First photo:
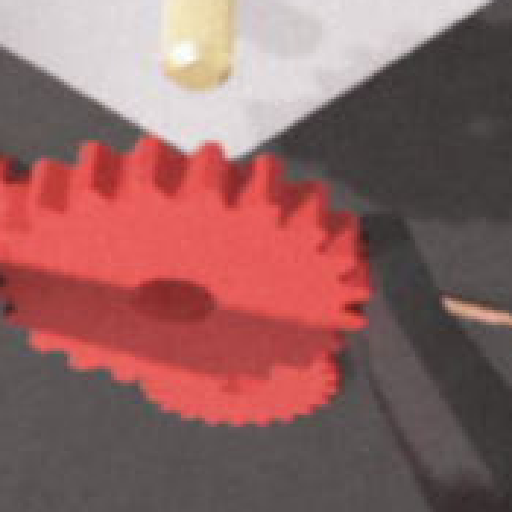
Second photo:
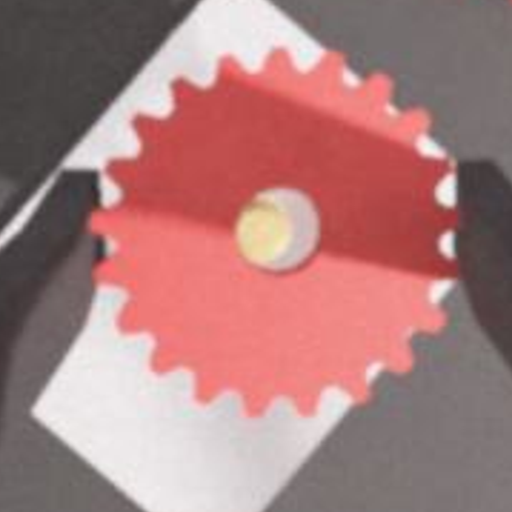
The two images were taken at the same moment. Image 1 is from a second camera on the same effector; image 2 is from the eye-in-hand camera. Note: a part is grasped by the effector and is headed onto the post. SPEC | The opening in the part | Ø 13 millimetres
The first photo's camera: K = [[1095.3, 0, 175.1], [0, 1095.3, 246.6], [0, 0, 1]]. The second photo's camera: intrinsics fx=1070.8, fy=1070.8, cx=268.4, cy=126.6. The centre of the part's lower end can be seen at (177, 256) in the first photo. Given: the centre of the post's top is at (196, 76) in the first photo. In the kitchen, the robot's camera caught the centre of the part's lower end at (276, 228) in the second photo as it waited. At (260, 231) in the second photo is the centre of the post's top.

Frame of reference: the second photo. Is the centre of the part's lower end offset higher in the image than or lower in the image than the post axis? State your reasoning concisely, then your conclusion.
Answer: Leading end at (276, 228), post at (260, 231)
Gap along the axis ≈ 32.6 mm
Pushed straight on, it lands at (270, 214)
Its miss has a component of 17.1 px up in the image
Scale that way ≈ 5.41 px/mm
Offset = 17.1 / 5.41 = 3.2 mm
Final answer: Higher

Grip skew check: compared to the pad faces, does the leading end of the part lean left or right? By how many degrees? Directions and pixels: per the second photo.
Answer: Left, 5 degrees

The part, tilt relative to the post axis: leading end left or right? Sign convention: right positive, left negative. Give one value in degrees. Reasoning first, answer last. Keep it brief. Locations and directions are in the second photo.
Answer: Leading end at (276, 228)
10 mm back along its center line: (282, 234)
If it were straight, that would be at (278, 233)
The difference has a component of 3.2 px right
At about 6.88 px/mm, that's 3.2 / 6.88 = 0.5 mm
Its tail end leans asin(0.5 / 10) = 3° that way, so its leading end points left
Final answer: -3

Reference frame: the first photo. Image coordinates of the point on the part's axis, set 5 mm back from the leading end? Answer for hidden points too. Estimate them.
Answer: (174, 285)

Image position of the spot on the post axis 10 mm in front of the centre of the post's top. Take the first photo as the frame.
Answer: (195, 124)

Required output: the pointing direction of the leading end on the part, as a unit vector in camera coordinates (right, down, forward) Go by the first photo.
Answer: [0.08, -0.83, 0.56]

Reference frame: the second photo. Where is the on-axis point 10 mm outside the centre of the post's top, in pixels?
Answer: (261, 235)

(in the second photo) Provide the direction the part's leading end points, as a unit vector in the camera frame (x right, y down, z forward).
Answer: [-0.07, 0.00, 1.00]

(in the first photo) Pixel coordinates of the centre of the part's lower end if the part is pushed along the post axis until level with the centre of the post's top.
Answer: (184, 89)

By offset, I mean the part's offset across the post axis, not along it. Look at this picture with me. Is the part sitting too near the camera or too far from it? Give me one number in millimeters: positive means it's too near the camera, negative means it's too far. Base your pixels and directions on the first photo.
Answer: -3.1 mm

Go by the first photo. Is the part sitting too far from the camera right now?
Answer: Yes
